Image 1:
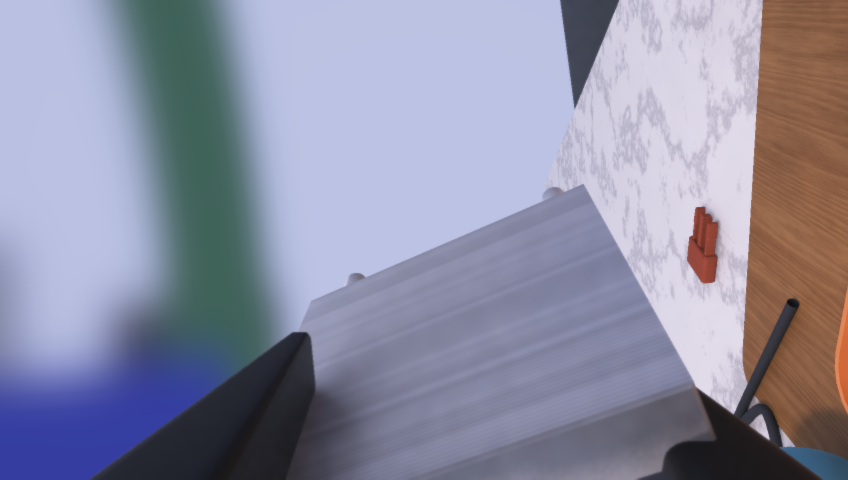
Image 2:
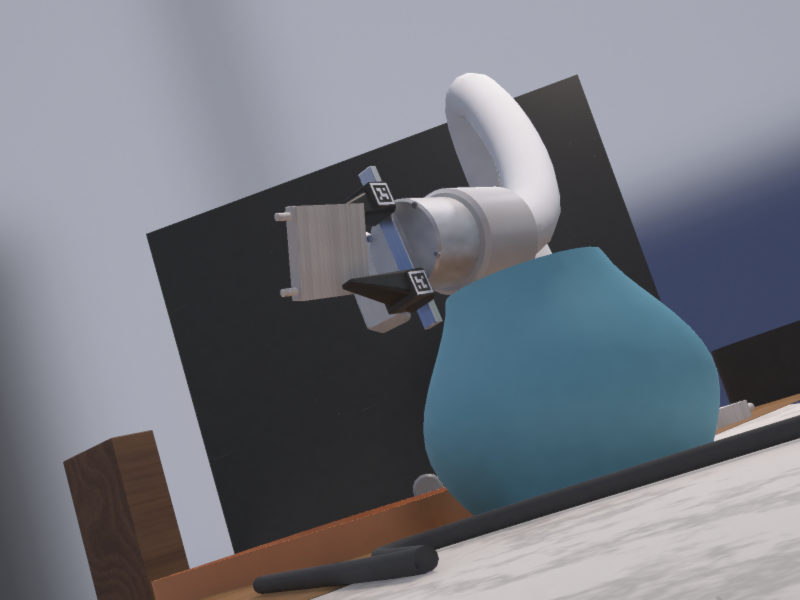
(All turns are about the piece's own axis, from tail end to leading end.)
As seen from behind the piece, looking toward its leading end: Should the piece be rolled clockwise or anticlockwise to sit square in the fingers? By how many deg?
Clockwise, 25°
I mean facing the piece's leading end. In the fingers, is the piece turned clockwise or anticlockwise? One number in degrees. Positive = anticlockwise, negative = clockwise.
-25
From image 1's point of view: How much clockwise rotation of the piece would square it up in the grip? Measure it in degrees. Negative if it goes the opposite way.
25
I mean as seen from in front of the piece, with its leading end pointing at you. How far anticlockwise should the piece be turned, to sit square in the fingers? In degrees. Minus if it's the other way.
25
